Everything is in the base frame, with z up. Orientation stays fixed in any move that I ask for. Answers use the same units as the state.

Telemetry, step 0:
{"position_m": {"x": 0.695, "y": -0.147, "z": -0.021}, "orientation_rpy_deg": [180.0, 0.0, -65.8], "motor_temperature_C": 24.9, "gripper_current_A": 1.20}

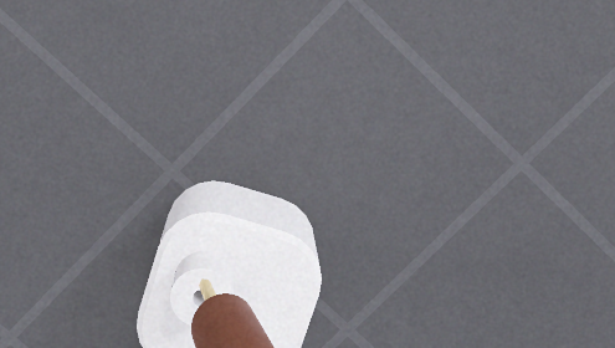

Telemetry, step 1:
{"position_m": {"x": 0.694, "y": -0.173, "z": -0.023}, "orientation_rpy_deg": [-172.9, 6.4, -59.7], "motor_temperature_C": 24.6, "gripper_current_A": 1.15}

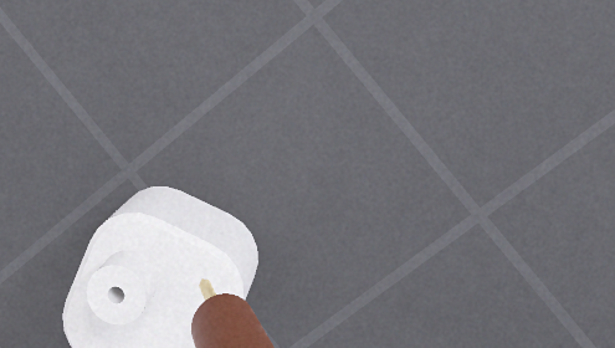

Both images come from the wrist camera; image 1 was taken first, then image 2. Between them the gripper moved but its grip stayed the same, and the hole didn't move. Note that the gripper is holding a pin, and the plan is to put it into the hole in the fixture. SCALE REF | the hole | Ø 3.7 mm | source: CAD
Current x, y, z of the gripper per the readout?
{"x": 0.694, "y": -0.173, "z": -0.023}
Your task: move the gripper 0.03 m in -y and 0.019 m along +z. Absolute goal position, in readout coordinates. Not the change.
{"x": 0.694, "y": -0.203, "z": -0.004}
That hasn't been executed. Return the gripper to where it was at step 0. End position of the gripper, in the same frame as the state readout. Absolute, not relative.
{"x": 0.695, "y": -0.147, "z": -0.021}
